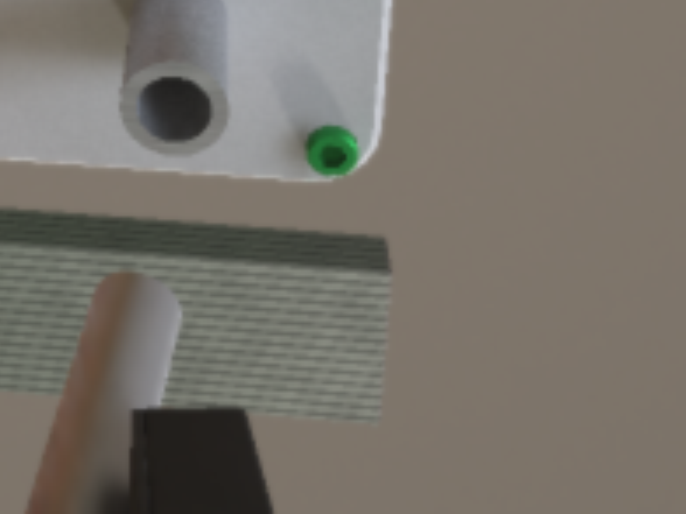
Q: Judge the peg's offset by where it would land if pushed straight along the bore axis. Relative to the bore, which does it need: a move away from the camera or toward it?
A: away

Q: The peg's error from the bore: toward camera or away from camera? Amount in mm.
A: Toward camera, 1.0 mm.

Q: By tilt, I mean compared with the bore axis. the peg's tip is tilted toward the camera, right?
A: yes

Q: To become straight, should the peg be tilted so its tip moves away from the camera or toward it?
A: It should be tilted so its tip moves away from the camera.

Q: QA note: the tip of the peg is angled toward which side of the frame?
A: Right

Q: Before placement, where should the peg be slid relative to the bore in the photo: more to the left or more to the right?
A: It should be slid more to the right.
